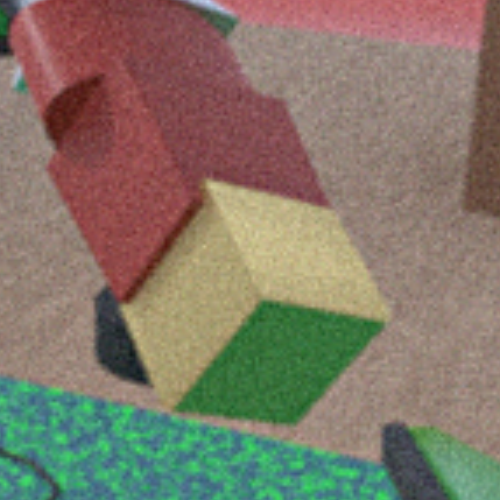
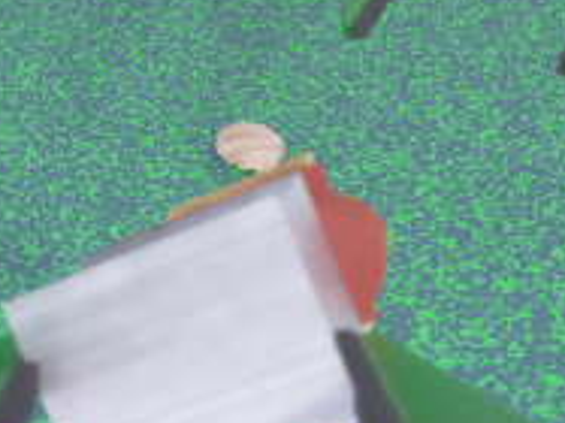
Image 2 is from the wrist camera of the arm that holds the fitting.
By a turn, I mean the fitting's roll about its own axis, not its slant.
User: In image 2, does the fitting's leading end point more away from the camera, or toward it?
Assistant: away

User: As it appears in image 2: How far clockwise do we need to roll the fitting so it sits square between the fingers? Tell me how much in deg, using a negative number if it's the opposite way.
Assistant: +23

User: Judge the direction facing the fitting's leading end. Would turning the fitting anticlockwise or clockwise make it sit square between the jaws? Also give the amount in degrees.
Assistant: 23 deg anticlockwise

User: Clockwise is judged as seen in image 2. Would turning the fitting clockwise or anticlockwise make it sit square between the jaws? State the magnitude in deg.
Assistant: 23 deg clockwise
